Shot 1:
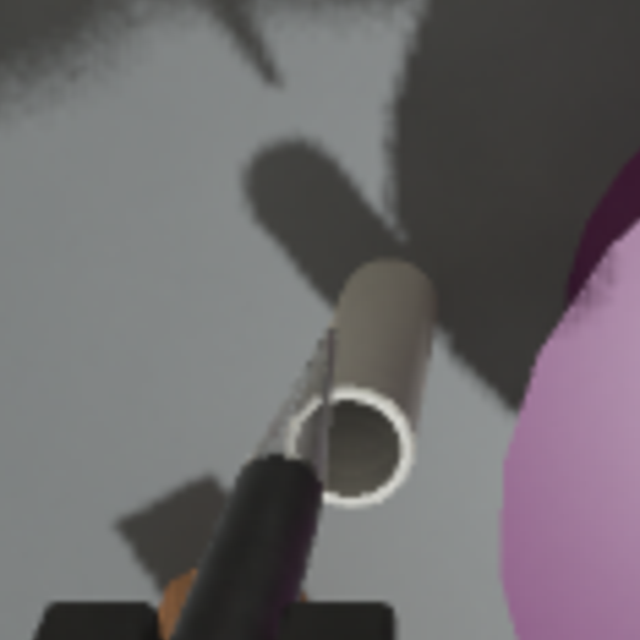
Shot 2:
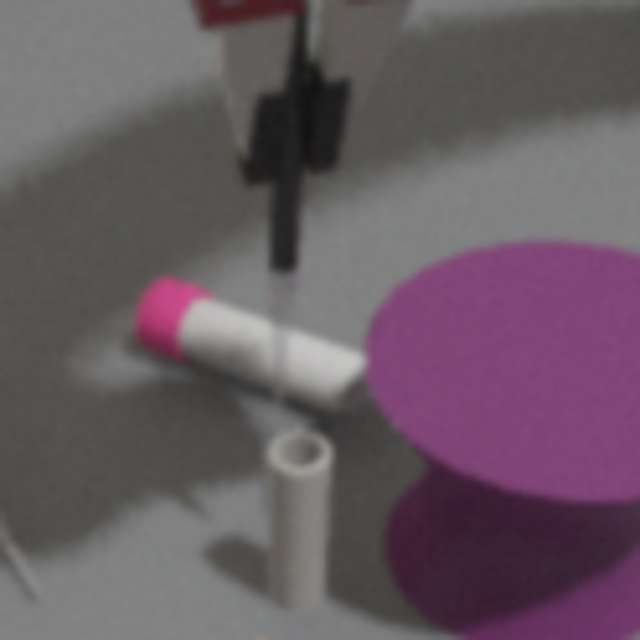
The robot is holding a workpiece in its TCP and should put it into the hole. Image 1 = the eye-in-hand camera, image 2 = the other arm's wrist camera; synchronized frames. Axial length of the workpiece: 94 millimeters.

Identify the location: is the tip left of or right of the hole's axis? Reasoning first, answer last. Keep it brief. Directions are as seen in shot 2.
Tip at (278, 412), hole at (299, 451)
Gap along the axis ≈ 0.9 mm
Pushed straight in, it lands at (277, 415)
Its miss has a component of 22.6 px left
Scale that way ≈ 4.59 px/mm
Offset = 22.6 / 4.59 = 4.9 mm
=> Left
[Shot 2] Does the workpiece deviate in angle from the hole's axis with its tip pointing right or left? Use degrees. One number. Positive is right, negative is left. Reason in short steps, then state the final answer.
Tip at (278, 412)
50 mm back along its center line: (285, 215)
If it were straight, that would be at (279, 222)
The difference has a component of 5.5 px right
At about 5.14 px/mm, that's 5.5 / 5.14 = 1.1 mm
Its tail end leans asin(1.1 / 50) = 1° that way, so its tip points left
=> -1
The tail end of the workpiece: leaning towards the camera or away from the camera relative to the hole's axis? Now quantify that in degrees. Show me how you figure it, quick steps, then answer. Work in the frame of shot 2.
Tip at (278, 412)
50 mm back along its center line: (285, 215)
If it were straight, that would be at (279, 222)
The difference has a component of 6.3 px away from the camera
At about 2.95 px/mm, that's 6.3 / 2.95 = 2.1 mm
Its tail end leans asin(2.1 / 50) = 2° that way, so its tip points towards the camera
=> Away, 2°
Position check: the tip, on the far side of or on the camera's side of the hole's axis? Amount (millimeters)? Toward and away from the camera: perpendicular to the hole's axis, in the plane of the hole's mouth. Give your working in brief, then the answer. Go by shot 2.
Shot 2: tip at (278, 412), hole at (299, 451)
Shot 1: tip at (331, 334), hole at (348, 449)
Let g be the gap along the axis, d the offset away from shot 2's camera, and s the offset to the right in shot 2
s ≈ -4.9 mm
In shot 2 it looks 8.6 mm out along the axis: 0.72 g + 0.69 d + 0.01 s = 8.6
In shot 1 it looks -10.2 mm out along the axis: 0.42 g - 0.91 d + 0.02 s = -10.2
Solving: g = 1.0 mm, d = 11.5 mm
=> Far side, 11.5 mm
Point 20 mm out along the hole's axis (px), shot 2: (301, 381)
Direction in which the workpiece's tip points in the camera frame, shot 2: [0.06, 0.71, 0.70]
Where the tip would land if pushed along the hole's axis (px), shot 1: (332, 331)
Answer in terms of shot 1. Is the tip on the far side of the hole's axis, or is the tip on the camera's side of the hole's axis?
Camera's side
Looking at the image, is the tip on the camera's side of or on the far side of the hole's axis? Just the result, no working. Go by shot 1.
Camera's side
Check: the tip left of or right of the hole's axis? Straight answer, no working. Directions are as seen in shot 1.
Left
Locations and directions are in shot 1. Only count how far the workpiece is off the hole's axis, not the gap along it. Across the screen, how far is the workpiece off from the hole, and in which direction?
5.2 mm to the left
